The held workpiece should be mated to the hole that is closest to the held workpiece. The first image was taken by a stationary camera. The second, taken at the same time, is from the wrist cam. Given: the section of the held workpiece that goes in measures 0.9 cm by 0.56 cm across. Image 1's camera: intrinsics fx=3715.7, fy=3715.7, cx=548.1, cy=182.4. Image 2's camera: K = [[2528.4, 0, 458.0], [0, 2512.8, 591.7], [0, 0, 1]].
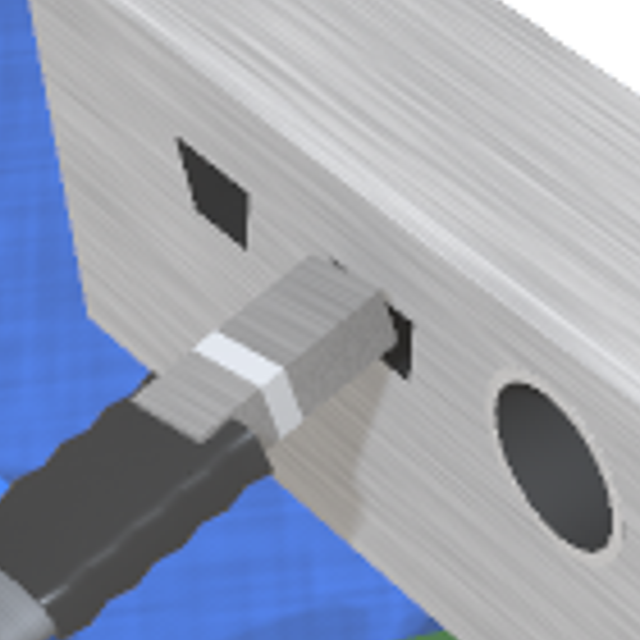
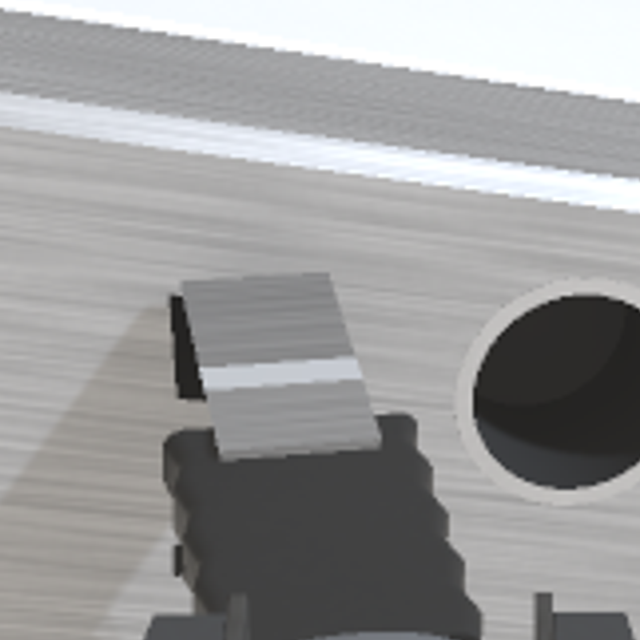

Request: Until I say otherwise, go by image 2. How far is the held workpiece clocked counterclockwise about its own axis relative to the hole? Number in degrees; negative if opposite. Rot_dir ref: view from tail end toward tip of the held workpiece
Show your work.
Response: Across its tip, its midline runs from (181, 319) to (324, 309)
Matched to the hole, that would run from (182, 308) to (323, 320)
So it's rolled about 11° counterclockwise
Answer: 11
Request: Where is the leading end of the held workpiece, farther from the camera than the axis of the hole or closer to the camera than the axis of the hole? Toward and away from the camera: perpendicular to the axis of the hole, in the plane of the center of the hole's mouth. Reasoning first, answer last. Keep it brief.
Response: Image 2: tip at (253, 314), hole at (244, 355)
Image 1: tip at (360, 298), hole at (376, 325)
Let g be the gap along the axis, d the offset away from image 2's camera, and s the offset to the right in image 2
s ≈ 1.3 mm
In image 2 it looks -2.2 mm out along the axis: 0.39 g + 0.92 d - 0.01 s = -2.2
In image 1 it looks 0.1 mm out along the axis: 0.91 g + 0.13 d - 0.38 s = 0.1
Solving: g = 1.1 mm, d = -2.8 mm
Answer: Closer
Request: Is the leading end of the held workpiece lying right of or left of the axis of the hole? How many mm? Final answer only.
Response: Right, 1.3 mm
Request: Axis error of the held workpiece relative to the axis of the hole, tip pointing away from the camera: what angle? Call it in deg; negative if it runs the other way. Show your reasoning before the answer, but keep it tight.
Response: Tip at (253, 314)
30 mm back along its center line: (338, 627)
If it were straight, that would be at (323, 528)
The difference has a component of 105.3 px farther from the camera
At about 17.29 px/mm, that's 105.3 / 17.29 = 6.1 mm
Its tail end leans asin(6.1 / 30) = 12° that way, so its tip points closer to the camera
Answer: -12
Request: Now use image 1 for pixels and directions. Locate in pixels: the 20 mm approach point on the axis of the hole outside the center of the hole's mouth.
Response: (151, 446)
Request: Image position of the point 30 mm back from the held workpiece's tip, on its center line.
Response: (48, 554)
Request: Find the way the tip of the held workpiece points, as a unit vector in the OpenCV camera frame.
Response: [0.72, -0.59, 0.37]
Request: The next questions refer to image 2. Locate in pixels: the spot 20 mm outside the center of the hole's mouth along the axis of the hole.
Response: (285, 491)
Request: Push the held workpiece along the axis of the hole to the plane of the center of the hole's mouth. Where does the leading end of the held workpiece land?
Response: (251, 308)
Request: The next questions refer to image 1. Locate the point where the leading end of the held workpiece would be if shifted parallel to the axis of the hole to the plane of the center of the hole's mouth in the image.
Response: (371, 292)
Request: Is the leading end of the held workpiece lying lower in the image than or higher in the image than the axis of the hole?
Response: Higher
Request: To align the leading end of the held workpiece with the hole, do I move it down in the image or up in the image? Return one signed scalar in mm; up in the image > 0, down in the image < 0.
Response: -2.3
